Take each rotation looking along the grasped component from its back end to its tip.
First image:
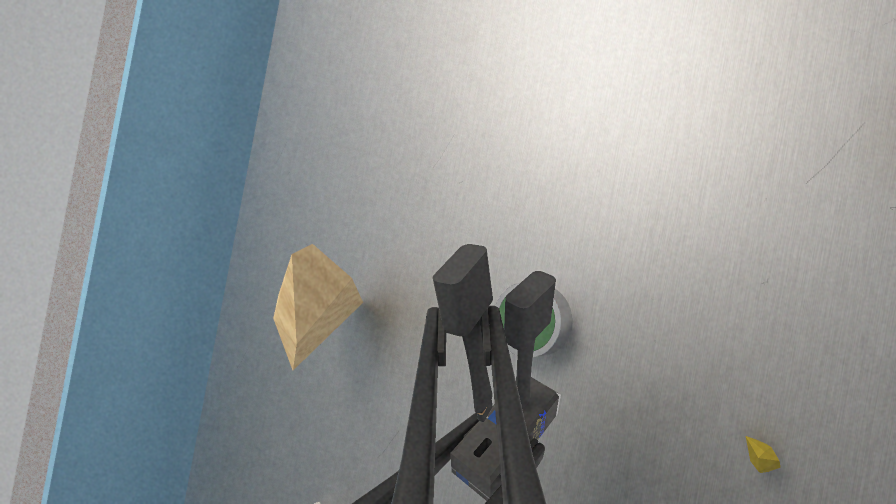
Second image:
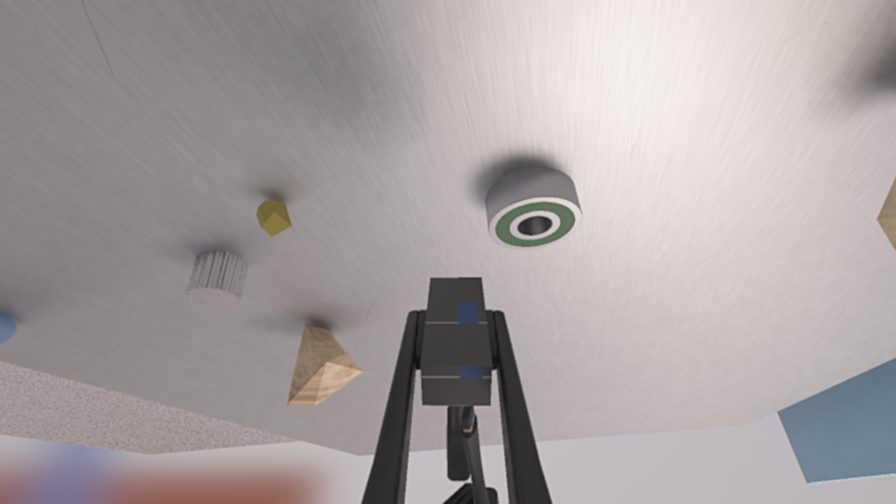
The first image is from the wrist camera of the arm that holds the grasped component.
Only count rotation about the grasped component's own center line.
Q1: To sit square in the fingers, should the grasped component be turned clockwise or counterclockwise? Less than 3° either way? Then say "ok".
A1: Counterclockwise
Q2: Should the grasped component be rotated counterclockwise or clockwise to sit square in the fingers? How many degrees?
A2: 29° counterclockwise
